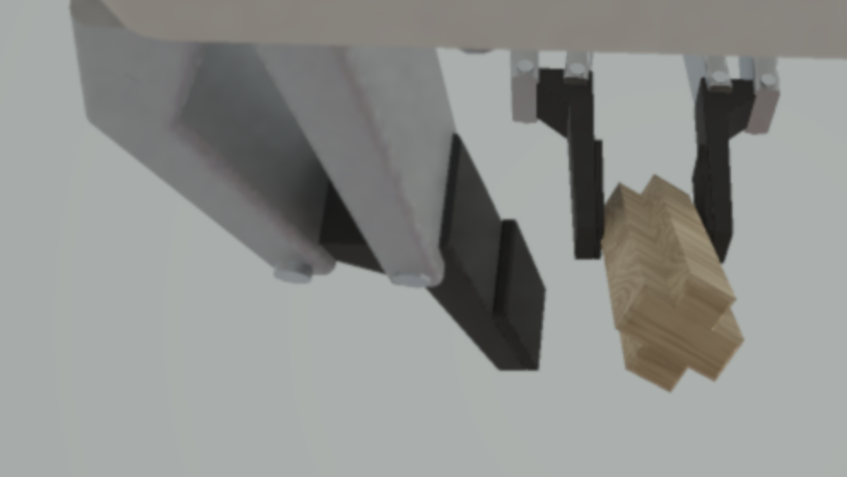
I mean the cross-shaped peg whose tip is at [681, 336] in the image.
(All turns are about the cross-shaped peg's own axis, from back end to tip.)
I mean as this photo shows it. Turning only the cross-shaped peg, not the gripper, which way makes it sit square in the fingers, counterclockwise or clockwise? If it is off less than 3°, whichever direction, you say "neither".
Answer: Counterclockwise
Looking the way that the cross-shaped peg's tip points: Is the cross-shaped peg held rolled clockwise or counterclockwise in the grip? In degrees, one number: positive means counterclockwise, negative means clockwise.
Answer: +29
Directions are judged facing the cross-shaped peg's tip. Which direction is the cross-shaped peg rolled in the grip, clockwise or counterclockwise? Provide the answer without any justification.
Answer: Clockwise
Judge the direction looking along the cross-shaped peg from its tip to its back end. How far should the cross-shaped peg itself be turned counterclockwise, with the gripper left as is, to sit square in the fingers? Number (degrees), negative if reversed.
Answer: +29
